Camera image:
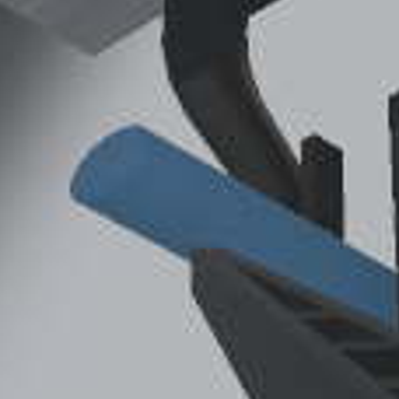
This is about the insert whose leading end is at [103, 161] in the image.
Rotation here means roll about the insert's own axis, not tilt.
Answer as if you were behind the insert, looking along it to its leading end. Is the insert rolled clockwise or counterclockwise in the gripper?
Clockwise
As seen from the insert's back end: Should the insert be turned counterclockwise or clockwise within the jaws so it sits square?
Counterclockwise
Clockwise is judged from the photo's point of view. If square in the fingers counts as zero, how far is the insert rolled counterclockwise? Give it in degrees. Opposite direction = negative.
13
